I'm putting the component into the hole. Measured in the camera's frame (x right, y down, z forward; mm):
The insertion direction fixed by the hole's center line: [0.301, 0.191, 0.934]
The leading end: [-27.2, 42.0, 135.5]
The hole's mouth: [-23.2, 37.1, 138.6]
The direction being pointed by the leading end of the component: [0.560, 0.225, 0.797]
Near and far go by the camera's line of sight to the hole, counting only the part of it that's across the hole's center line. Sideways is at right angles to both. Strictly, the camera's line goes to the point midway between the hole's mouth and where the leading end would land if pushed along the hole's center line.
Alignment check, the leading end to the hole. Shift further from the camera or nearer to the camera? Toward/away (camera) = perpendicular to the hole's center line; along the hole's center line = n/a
Nearer

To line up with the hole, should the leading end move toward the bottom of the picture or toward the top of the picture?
Up

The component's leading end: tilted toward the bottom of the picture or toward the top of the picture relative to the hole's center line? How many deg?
Down, 6 degrees

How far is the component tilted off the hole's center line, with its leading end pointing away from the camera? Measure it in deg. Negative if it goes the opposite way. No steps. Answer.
-16
